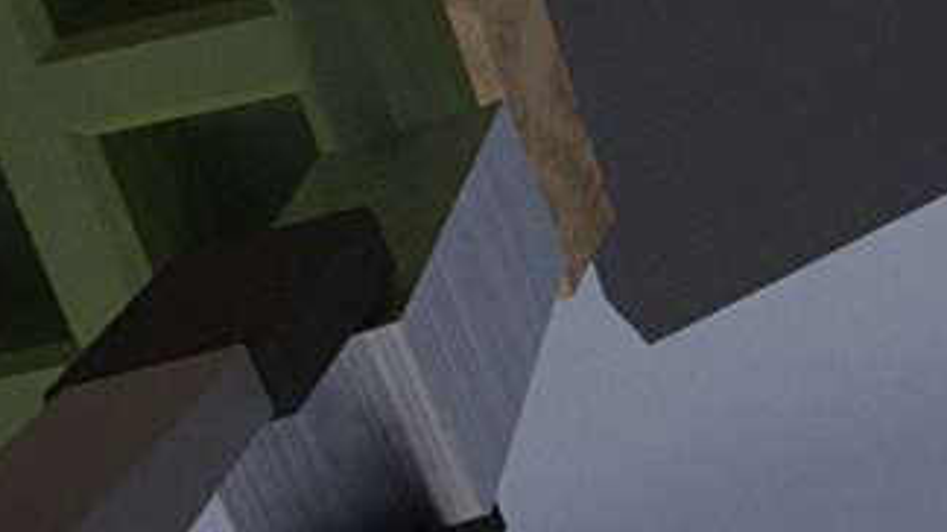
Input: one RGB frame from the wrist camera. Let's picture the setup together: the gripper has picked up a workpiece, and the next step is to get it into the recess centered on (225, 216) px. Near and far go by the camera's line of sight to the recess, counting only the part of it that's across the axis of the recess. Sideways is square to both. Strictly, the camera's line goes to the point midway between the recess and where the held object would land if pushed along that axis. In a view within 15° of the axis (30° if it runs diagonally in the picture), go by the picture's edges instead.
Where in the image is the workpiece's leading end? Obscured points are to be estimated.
(447,206)
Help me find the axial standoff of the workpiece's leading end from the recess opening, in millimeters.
1.7
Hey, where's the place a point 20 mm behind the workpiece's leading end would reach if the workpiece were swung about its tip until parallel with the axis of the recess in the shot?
(356,338)
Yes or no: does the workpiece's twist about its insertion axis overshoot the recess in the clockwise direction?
No
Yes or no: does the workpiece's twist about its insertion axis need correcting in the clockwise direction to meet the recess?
Yes
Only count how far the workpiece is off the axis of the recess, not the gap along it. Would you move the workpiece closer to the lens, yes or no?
No
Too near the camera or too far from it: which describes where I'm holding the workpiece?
Too near the camera.
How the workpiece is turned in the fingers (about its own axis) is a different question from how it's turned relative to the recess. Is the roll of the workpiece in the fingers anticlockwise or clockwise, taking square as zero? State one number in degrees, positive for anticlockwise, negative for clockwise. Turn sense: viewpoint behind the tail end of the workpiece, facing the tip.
0
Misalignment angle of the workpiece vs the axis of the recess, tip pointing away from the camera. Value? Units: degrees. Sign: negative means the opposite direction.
7
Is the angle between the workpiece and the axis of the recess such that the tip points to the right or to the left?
left
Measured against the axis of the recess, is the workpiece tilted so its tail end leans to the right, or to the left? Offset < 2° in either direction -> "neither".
right
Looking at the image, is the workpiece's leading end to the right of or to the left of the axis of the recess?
right
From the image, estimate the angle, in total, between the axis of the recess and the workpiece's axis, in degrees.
8
